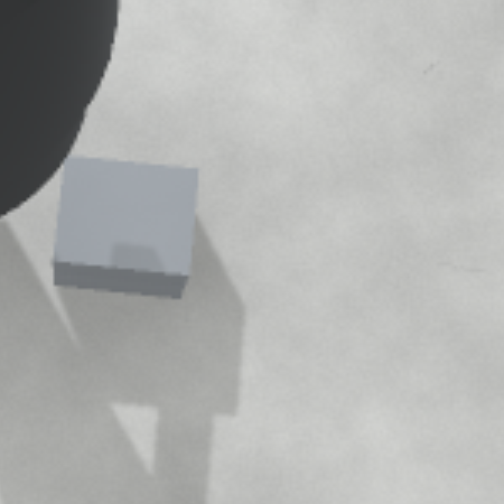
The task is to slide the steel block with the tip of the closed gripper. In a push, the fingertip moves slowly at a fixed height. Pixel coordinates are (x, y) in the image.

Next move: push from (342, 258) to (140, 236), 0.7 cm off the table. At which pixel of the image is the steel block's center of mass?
(124, 229)

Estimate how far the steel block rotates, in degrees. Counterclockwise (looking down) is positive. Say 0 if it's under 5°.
0
